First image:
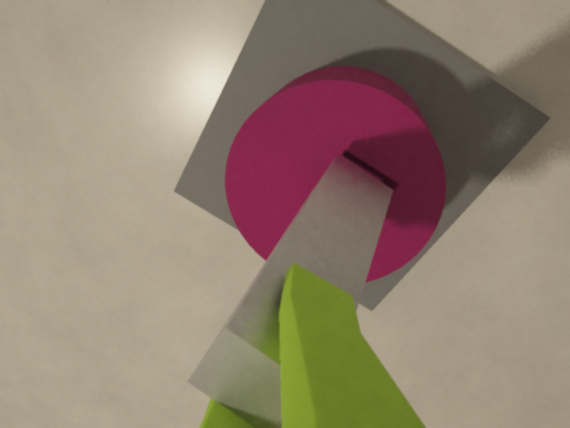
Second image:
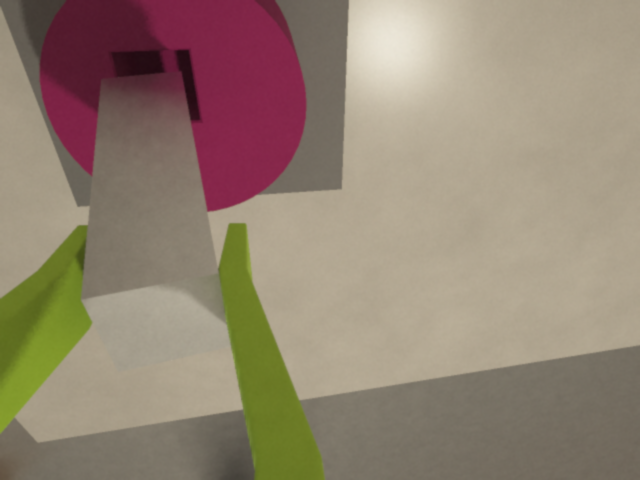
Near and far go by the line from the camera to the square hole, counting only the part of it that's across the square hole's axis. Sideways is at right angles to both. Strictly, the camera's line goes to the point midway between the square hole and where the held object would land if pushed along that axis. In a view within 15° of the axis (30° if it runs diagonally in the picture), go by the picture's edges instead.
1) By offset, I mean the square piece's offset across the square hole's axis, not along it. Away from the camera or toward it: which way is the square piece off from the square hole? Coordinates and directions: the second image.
away
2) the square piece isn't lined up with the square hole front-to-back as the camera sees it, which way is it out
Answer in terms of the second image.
back, away from the camera
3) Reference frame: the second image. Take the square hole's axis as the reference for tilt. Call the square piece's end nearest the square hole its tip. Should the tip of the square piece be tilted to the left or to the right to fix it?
The tip should be tilted to the right.
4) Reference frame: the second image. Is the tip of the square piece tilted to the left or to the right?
The tip is tilted to the left.
